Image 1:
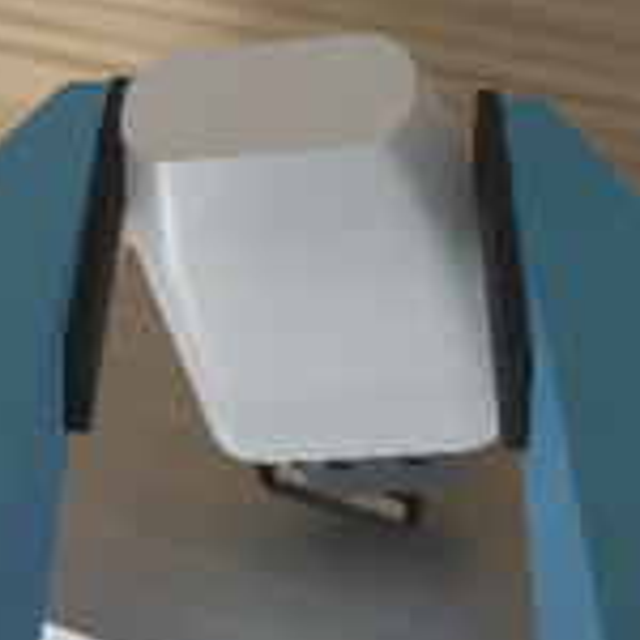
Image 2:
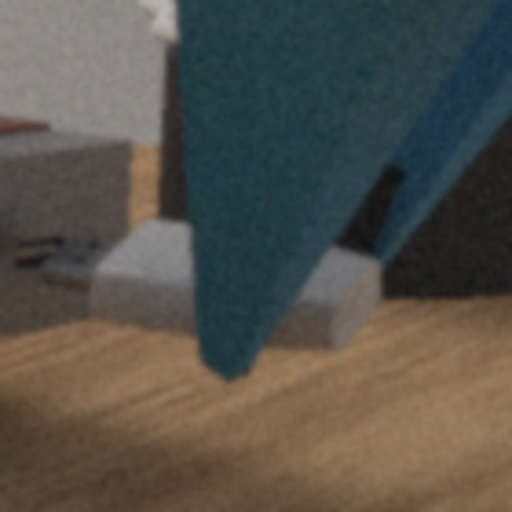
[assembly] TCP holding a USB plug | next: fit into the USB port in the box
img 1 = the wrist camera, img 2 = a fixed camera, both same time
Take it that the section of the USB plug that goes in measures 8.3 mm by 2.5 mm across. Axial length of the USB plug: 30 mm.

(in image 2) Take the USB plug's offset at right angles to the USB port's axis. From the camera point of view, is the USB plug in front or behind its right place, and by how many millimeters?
In front, 2.6 mm
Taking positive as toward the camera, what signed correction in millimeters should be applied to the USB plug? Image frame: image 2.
-2.6 mm
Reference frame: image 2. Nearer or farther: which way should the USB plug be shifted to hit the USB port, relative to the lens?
Farther
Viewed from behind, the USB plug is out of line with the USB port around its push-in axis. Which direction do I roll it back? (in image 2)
Clockwise
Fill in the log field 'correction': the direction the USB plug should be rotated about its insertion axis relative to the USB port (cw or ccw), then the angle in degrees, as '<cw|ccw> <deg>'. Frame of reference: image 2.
cw 15.6
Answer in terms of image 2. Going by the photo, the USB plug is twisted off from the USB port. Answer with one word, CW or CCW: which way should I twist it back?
CW
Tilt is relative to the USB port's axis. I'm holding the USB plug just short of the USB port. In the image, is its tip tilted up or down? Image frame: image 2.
Down
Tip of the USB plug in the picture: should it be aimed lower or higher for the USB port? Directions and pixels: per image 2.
higher
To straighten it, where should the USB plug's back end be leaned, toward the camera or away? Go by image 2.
It should be leaned toward the camera.
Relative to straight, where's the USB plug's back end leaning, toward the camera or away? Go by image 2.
It's leaning away from the camera.
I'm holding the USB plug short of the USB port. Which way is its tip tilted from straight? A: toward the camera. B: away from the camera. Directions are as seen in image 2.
A
